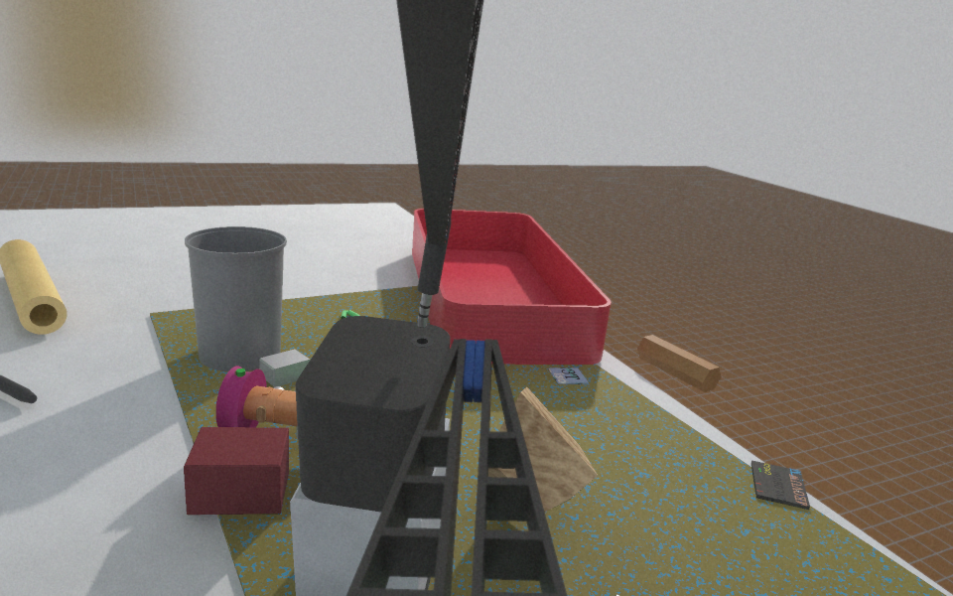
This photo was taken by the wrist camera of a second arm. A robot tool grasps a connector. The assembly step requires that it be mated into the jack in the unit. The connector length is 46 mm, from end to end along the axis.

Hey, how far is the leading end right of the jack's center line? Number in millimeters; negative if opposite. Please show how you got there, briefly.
Leading end at (421,325), jack at (422,341)
Gap along the axis ≈ 7.5 mm
Pushed straight in, it lands at (420,344)
Its miss has a component of 1.4 px left
Scale that way ≈ 2.88 px/mm
Offset = 1.4 / 2.88 = 0.5 mm
So: -0.5

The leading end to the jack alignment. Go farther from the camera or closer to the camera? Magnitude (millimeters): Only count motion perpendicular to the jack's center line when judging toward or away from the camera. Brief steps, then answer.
Leading end at (421,325), jack at (422,341)
Gap along the axis ≈ 7.5 mm
Pushed straight in, it lands at (420,344)
Its miss has a component of 3.5 px closer to the camera
Scale that way ≈ 1.46 px/mm
Offset = 3.5 / 1.46 = 2.4 mm
So: 2.4 mm farther

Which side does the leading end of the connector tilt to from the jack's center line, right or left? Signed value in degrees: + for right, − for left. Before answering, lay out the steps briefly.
Leading end at (421,325)
30 mm back along its center line: (435,246)
If it were straight, that would be at (424,244)
The difference has a component of 10.9 px right
At about 3.1 px/mm, that's 10.9 / 3.1 = 3.5 mm
Its back end leans asin(3.5 / 30) = 7° that way, so its leading end points left
So: -7
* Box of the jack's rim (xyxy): [416, 338, 428, 344]
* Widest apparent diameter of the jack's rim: 11 px
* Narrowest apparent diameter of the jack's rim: 6 px
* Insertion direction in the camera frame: [-0.07, 0.89, 0.45]
